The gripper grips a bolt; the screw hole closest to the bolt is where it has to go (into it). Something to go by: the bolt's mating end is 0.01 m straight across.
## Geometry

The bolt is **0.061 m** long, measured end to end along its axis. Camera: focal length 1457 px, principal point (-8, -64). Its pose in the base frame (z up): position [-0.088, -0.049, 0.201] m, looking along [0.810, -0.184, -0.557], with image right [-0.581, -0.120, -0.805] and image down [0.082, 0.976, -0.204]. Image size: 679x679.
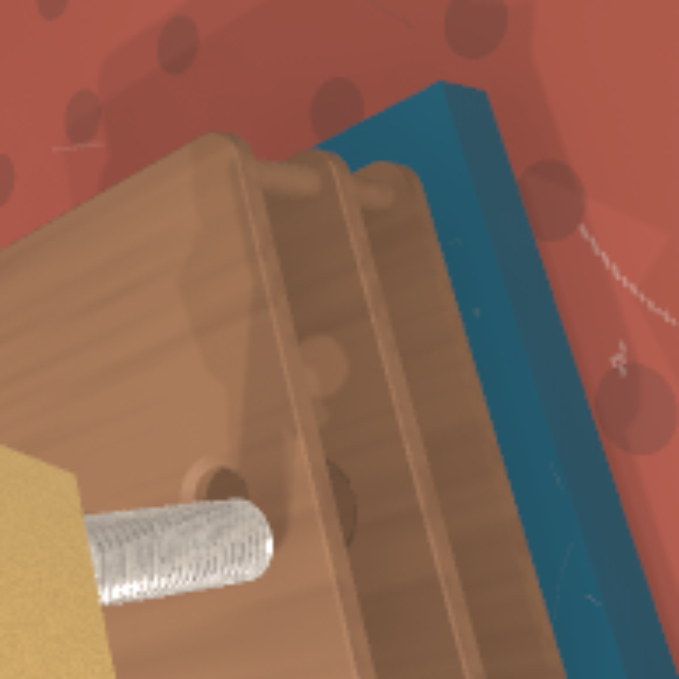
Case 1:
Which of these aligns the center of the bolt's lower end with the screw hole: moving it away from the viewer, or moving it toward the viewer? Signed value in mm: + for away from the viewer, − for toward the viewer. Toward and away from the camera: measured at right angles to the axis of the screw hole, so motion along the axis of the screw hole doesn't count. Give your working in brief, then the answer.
Tip at (243, 539), screw hole at (214, 509)
Gap along the axis ≈ 3.2 mm
Pushed straight in, it lands at (261, 538)
Its miss has a component of 44.2 px toward the viewer
Scale that way ≈ 5.46 px/mm
Offset = 44.2 / 5.46 = 8.1 mm
So: 8.1

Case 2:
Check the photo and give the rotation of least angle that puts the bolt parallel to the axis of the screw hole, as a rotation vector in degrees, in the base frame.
[2, 6, 0]

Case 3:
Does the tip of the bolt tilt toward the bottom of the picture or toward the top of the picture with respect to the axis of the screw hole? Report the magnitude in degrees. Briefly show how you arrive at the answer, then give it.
Tip at (243, 539)
20 mm back along its center line: (136, 554)
If it were straight, that would be at (125, 543)
The difference has a component of 10.8 px toward the bottom of the picture
At about 9.09 px/mm, that's 10.8 / 9.09 = 1.2 mm
Its tail end leans asin(1.2 / 20) = 3° that way, so its tip points toward the top of the picture
So: Up, 3 degrees

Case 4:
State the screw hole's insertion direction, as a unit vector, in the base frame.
[0.00, 0.00, -1.00]

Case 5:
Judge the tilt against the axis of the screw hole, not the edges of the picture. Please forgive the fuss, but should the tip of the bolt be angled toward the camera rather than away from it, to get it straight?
Yes

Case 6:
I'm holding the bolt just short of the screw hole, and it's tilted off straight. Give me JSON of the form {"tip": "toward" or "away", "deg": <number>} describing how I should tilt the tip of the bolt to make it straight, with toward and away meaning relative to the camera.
{"tip": "toward", "deg": 5}
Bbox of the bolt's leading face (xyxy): [214, 499, 273, 579]
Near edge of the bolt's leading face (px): (273, 538)
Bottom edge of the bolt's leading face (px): (248, 579)
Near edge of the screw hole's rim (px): (244, 508)
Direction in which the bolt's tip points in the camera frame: [0.75, 0.18, 0.64]
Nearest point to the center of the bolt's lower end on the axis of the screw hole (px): (197, 510)
